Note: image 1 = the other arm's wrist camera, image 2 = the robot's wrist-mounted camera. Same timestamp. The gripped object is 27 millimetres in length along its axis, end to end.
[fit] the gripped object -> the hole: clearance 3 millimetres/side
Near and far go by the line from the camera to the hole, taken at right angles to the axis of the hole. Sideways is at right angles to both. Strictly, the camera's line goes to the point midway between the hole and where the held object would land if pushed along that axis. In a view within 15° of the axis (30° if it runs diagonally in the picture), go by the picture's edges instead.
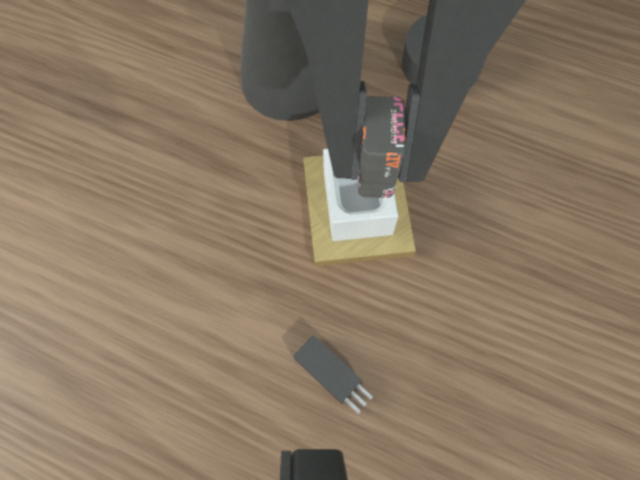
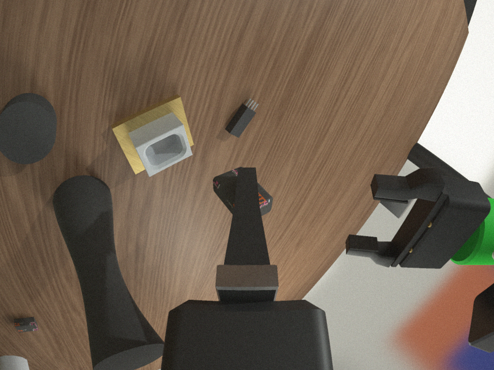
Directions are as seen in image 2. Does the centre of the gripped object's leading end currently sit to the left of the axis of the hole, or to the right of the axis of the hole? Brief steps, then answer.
Leading end at (227, 178), hole at (165, 151)
Gap along the axis ≈ 45.6 mm
Pushed straight in, it lands at (192, 138)
Its miss has a component of 29.5 px to the right
Scale that way ≈ 1.54 px/mm
Offset = 29.5 / 1.54 = 19.2 mm
Final answer: Right
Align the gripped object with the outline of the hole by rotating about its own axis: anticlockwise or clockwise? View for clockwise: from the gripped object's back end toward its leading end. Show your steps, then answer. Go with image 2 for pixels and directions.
Across its leading end, its midline runs from (213, 184) to (241, 173)
Matched to the hole, that would run from (213, 186) to (241, 171)
So it's rolled about 9° clockwise
Final answer: Anticlockwise
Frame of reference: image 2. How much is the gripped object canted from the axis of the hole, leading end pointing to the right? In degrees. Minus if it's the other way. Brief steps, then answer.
Leading end at (227, 178)
10 mm back along its center line: (237, 190)
If it were straight, that would be at (237, 190)
The difference has a component of 0.1 px to the right
At about 1.94 px/mm, that's 0.1 / 1.94 = 0.1 mm
Its back end leans asin(0.1 / 10) = 1° that way, so its leading end points to the left
Final answer: -1
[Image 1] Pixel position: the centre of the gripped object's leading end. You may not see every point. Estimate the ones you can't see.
(376, 171)
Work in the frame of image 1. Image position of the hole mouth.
(359, 181)
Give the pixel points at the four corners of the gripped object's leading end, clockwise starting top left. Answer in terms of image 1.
(360, 146), (392, 147), (392, 197), (359, 196)
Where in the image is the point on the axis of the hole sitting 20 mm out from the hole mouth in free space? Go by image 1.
(362, 156)
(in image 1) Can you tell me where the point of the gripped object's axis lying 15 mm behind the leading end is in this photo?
(380, 147)
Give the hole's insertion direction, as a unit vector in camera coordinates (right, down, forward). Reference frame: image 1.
[0.03, 0.36, 0.93]
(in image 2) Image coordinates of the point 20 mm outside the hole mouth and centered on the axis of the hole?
(176, 168)
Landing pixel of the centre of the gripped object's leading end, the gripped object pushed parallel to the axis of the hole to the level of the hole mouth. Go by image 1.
(366, 226)
